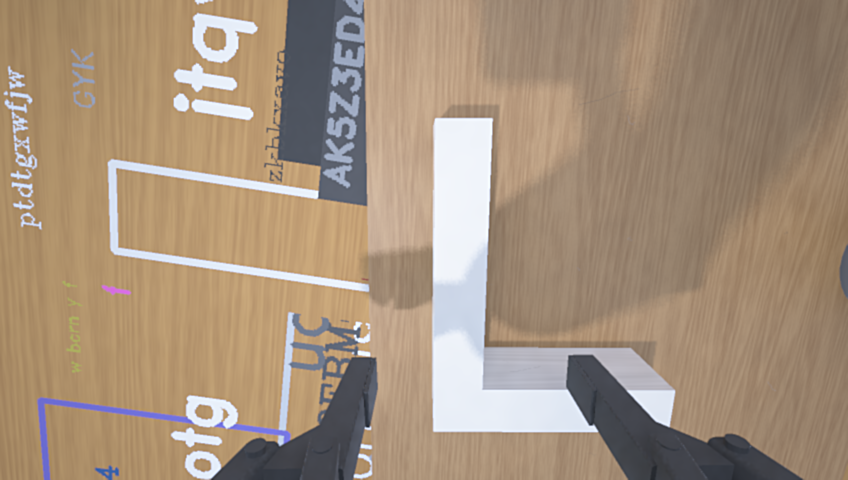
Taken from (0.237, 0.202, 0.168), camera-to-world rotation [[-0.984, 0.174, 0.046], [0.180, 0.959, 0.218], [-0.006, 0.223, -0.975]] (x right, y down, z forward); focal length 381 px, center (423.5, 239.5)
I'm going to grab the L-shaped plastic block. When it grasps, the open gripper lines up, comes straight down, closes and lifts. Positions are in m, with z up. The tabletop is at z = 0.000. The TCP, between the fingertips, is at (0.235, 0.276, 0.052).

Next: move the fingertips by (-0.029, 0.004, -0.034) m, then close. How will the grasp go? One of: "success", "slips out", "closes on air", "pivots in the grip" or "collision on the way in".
collision on the way in
